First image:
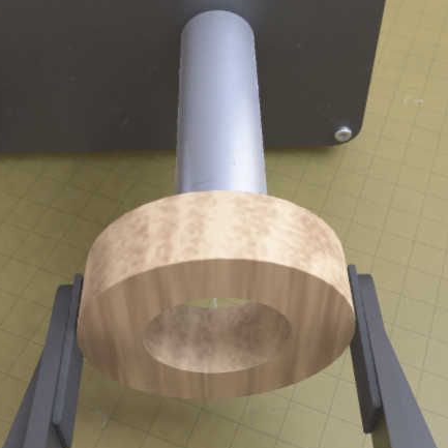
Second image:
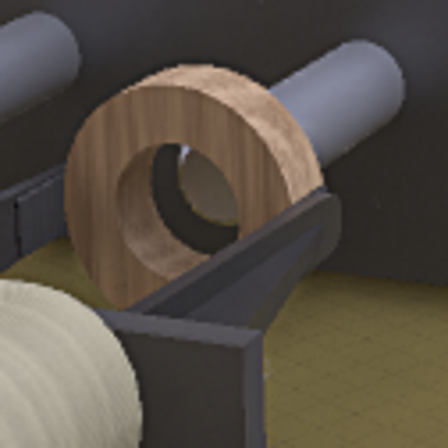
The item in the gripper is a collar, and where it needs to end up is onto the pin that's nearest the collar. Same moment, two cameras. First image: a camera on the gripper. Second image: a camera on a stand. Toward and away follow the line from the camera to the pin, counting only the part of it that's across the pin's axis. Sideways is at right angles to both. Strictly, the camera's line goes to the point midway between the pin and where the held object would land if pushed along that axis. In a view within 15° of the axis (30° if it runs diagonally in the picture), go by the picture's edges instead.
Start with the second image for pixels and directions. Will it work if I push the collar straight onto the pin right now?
Yes. It's lined up and straight, so push it straight on.
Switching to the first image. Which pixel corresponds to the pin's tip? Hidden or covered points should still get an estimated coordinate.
(222, 260)
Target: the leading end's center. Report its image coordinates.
(217, 271)
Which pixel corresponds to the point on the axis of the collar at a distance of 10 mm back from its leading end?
(218, 321)
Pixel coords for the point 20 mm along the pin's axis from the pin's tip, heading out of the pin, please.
(224, 367)
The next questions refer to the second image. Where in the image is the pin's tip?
(217, 179)
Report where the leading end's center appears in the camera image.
(210, 189)
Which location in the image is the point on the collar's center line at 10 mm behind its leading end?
(184, 206)
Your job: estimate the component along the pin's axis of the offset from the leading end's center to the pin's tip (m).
0.001 m
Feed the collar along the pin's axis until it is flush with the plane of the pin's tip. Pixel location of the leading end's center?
(213, 188)
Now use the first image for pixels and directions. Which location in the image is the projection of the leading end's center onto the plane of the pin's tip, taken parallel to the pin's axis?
(217, 266)
